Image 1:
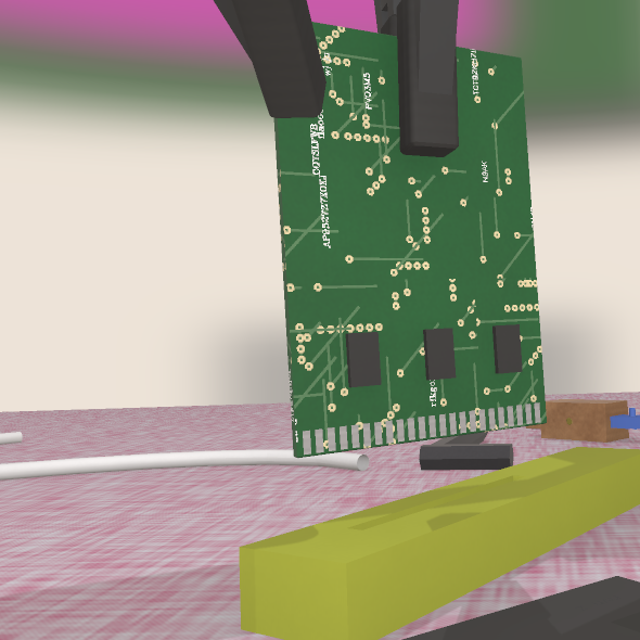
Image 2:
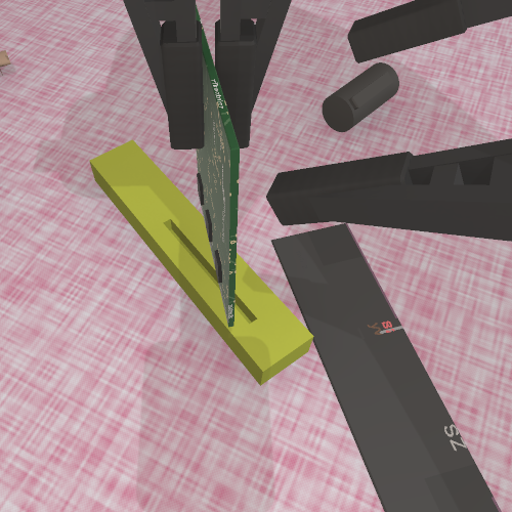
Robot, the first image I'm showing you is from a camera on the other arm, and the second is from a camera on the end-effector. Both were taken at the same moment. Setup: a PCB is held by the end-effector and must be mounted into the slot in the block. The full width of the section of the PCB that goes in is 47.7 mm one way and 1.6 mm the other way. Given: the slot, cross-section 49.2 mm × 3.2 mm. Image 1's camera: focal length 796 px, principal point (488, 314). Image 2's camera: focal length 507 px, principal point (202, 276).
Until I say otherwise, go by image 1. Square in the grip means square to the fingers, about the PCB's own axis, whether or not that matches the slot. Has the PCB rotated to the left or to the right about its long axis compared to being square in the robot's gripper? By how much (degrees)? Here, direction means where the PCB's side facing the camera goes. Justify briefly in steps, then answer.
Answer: Across its lower end, its midline runs from (298, 457) to (542, 423)
Square in the fingers, that would run from (291, 455) to (554, 424)
So it's rolled about 10° to the right
So: Right, 10 deg
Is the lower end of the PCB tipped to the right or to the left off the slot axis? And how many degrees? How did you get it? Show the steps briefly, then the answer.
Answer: Lower end at (431, 439)
30 mm back along its center line: (420, 262)
If it were straight, that would be at (426, 262)
The difference has a component of 5.5 px to the left
At about 5.88 px/mm, that's 5.5 / 5.88 = 0.9 mm
Its back end leans asin(0.9 / 30) = 2° that way, so its lower end points to the right
So: Right, 2 deg
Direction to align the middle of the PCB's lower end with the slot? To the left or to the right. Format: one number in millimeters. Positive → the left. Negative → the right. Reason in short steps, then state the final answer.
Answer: Lower end at (431, 439), slot at (449, 498)
Gap along the axis ≈ 10.9 mm
Pushed straight in, it lands at (434, 503)
Its miss has a component of 15.7 px to the left
Scale that way ≈ 5.85 px/mm
Offset = 15.7 / 5.85 = 2.7 mm
So: -2.7
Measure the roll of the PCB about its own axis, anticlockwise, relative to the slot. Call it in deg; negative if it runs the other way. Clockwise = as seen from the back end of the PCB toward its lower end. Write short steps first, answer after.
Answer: Across its lower end, its midline runs from (298, 457) to (542, 423)
Matched to the slot, that would run from (336, 461) to (502, 422)
So it's rolled about 25° clockwise
So: -25
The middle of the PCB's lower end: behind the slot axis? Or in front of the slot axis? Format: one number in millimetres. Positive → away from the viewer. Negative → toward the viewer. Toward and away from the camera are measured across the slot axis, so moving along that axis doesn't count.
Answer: -3.8
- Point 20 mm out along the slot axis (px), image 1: (445, 383)
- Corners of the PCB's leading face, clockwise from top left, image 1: (296, 457), (539, 423), (544, 423), (300, 458)
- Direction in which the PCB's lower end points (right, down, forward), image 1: [0.07, 1.00, -0.04]
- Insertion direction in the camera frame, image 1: [0.04, 1.00, -0.04]
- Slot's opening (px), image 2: (207, 267)
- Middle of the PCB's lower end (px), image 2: (215, 258)
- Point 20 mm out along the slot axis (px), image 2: (205, 230)
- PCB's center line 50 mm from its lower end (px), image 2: (211, 135)
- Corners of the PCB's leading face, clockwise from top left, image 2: (199, 200), (204, 200), (233, 325), (228, 326)
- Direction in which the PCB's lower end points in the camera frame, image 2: [0.04, 0.52, 0.85]
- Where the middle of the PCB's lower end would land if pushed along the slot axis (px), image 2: (215, 277)
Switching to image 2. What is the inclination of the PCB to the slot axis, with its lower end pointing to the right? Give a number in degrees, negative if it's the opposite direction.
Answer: 1
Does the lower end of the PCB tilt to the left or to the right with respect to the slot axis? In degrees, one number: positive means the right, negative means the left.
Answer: 1
